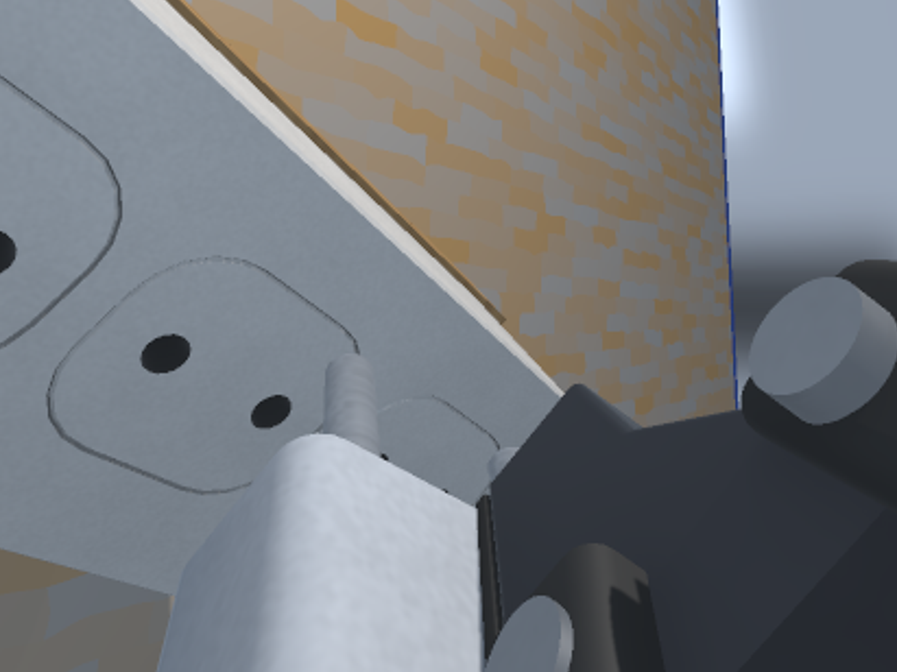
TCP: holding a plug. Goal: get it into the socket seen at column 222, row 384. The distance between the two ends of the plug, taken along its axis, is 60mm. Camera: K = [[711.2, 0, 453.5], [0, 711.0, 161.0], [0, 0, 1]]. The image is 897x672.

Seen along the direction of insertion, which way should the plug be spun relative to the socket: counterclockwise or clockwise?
It should be spun clockwise.

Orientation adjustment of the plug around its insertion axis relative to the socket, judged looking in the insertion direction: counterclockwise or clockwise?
clockwise

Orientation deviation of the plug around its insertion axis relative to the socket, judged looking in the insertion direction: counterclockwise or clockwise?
counterclockwise

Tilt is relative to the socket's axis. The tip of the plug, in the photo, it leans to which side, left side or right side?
right

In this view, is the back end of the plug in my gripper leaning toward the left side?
Yes

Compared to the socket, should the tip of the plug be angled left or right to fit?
Left.

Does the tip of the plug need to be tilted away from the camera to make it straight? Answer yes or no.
no

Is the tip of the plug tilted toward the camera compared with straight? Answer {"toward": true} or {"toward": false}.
{"toward": false}

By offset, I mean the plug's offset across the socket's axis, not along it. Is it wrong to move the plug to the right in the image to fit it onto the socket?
Yes

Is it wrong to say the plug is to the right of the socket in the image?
No

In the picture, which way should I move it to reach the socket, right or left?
left

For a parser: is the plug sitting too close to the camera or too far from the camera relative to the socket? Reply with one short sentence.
It is too close to the camera.

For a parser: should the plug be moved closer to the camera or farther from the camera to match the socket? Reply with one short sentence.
It should be moved farther from the camera.
